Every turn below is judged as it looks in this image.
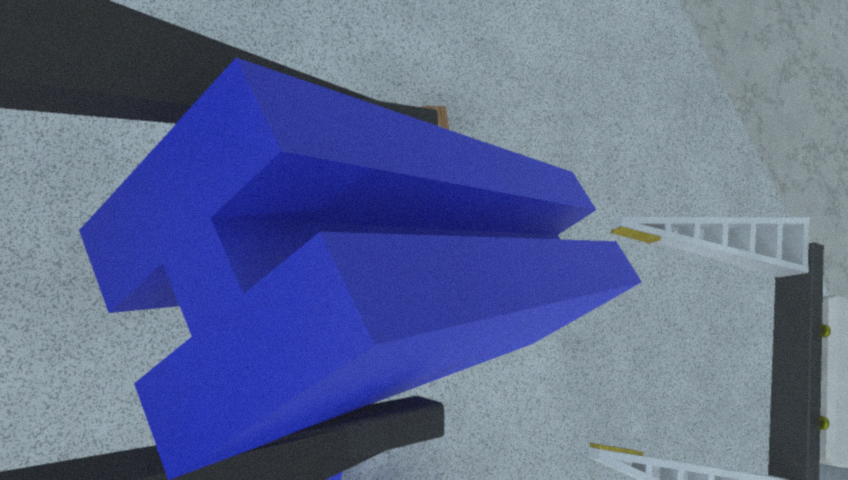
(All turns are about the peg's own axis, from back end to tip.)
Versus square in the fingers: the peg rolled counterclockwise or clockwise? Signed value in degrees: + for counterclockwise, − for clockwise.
30
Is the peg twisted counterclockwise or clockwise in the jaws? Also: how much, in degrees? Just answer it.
Counterclockwise, 30°
